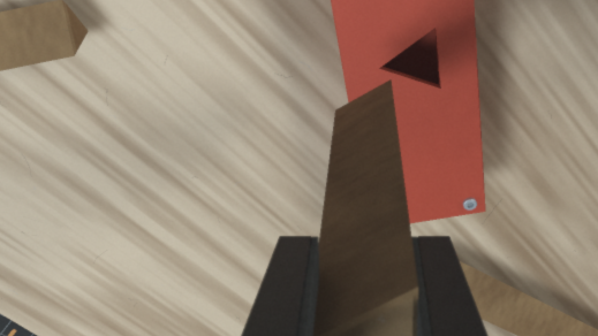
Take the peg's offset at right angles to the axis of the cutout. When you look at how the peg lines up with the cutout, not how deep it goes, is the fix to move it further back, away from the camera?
Yes
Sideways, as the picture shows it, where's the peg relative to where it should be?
Too far left
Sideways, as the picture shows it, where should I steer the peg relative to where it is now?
Further right
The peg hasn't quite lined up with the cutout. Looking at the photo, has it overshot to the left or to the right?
It has overshot to the left.
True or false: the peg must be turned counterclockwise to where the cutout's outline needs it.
True
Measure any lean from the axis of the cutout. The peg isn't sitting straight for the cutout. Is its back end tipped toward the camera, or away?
Toward
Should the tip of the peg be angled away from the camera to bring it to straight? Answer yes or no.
no
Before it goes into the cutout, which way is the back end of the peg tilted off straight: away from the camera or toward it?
The back end is tilted 14.0° toward the camera.
